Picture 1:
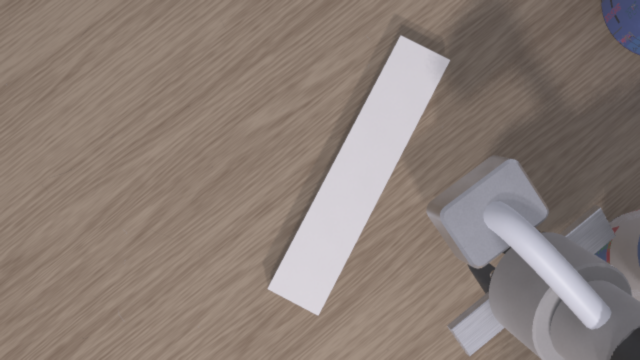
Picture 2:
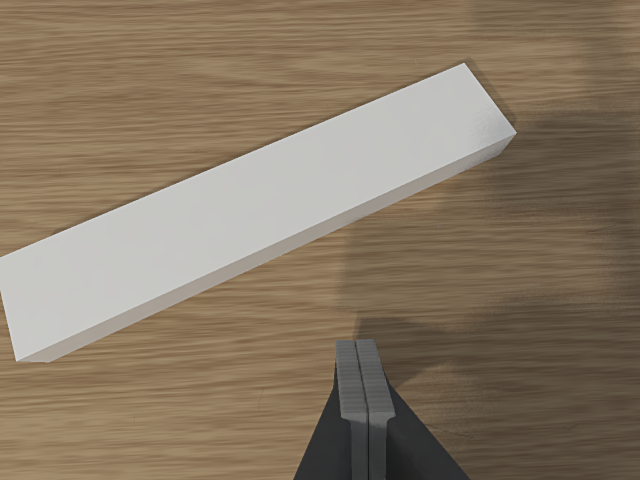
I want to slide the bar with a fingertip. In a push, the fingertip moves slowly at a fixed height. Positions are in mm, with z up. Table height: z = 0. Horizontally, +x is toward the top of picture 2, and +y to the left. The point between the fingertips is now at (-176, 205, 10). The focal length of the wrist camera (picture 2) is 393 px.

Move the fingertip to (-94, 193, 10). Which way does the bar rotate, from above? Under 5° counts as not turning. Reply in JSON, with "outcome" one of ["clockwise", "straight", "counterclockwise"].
{"outcome": "counterclockwise"}

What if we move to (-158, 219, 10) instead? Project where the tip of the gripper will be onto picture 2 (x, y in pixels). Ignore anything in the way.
(309, 320)

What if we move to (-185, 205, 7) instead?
(355, 405)

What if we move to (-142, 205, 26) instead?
(355, 259)

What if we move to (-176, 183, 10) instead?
(422, 375)

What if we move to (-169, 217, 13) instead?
(314, 353)
